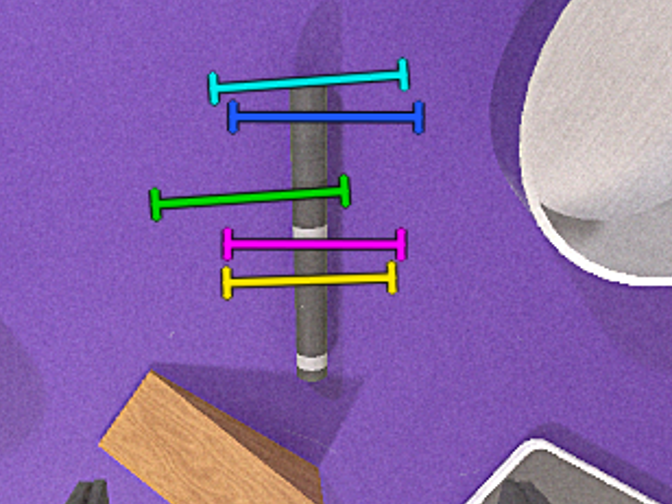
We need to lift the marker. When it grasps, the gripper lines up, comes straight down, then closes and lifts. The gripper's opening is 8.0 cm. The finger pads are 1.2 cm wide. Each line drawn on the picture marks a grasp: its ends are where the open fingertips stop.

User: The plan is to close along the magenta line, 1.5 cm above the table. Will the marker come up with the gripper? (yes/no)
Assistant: no
